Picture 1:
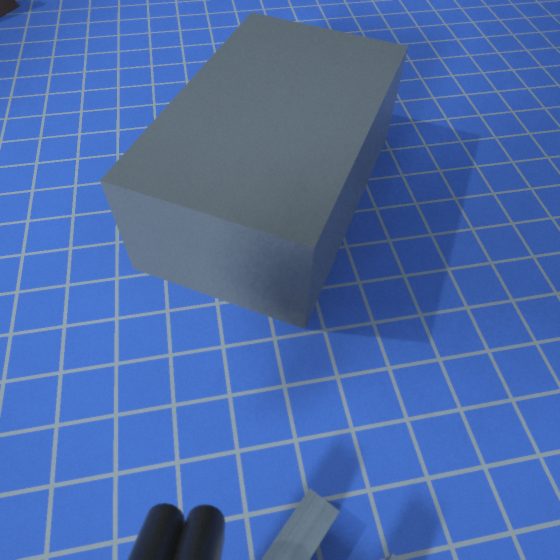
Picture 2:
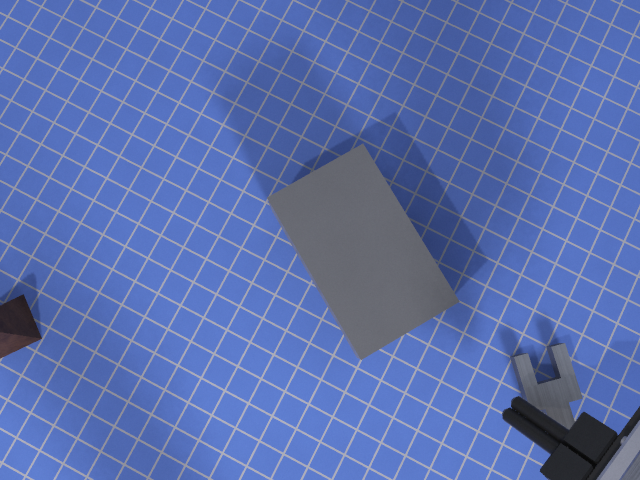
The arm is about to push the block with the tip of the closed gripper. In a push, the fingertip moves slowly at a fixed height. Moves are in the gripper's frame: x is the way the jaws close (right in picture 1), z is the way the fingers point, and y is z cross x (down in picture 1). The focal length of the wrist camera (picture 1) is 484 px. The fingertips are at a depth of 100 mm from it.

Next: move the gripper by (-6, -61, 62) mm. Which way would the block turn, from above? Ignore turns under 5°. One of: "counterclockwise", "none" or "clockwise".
clockwise
